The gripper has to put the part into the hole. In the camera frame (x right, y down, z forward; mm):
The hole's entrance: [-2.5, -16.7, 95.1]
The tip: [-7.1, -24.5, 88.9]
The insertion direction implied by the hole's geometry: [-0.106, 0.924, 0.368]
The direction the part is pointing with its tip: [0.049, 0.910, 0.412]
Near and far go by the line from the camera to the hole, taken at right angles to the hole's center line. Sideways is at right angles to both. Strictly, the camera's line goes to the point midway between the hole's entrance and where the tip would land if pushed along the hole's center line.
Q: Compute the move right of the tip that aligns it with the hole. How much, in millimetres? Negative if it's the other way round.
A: +5.7
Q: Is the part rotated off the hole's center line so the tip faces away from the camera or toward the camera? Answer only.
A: Away
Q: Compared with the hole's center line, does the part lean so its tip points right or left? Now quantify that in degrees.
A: 9 deg right
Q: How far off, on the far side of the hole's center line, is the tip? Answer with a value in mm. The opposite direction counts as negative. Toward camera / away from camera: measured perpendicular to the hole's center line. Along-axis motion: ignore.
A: -2.7
